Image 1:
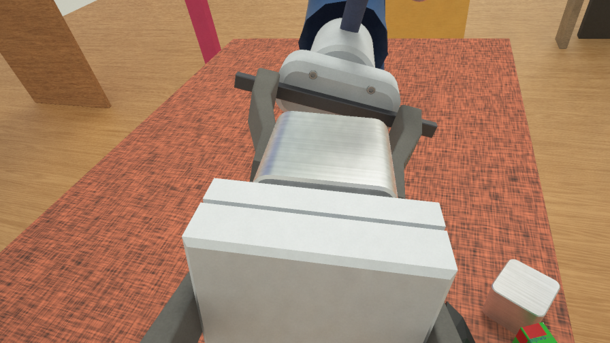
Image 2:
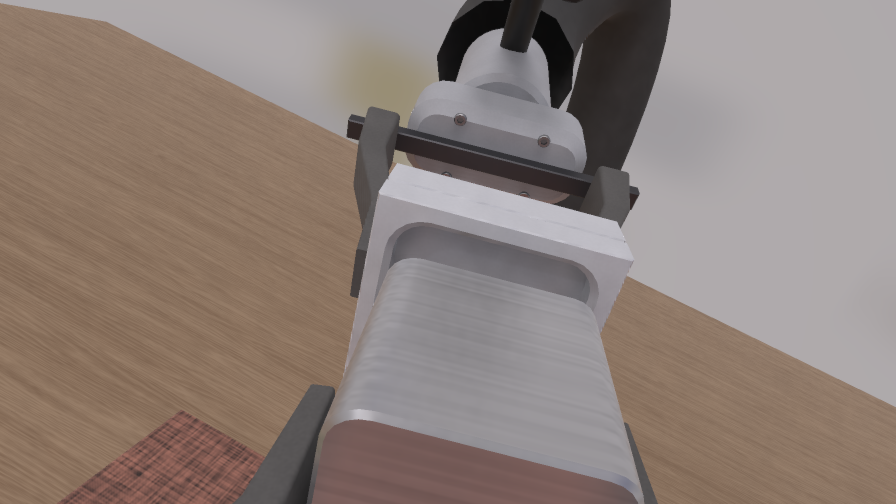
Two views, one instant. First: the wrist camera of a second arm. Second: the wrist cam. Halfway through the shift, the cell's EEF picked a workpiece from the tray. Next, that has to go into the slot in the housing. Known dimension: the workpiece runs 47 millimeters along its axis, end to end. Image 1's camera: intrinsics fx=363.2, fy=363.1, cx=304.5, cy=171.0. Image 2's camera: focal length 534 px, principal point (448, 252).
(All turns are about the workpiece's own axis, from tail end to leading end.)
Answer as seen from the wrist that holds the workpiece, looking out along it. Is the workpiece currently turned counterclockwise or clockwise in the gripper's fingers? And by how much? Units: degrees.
clockwise, 9.9°
